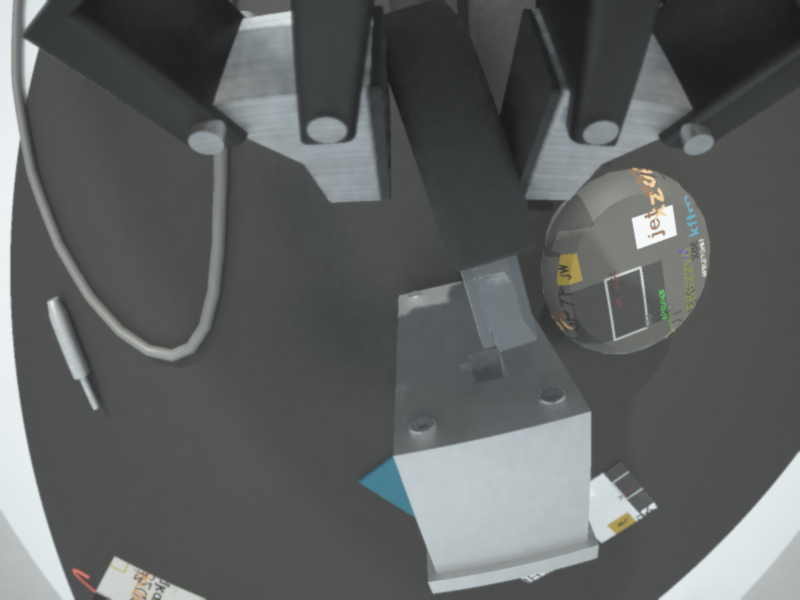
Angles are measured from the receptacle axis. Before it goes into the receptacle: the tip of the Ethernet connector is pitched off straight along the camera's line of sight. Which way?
Toward the lens
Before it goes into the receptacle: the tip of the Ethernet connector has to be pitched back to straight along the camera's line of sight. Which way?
Away from the lens
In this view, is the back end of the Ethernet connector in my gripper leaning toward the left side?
Yes
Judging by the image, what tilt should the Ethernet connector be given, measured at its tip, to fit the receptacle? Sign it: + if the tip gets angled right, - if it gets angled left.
-5.2°
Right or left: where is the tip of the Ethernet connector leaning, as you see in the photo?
right
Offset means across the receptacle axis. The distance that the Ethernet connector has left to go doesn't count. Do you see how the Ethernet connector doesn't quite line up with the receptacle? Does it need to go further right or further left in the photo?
It needs to go further left.
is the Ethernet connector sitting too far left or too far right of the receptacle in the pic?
too far right
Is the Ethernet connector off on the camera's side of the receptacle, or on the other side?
the camera's side
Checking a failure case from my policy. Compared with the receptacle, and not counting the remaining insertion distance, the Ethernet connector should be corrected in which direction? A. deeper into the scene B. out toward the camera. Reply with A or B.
A
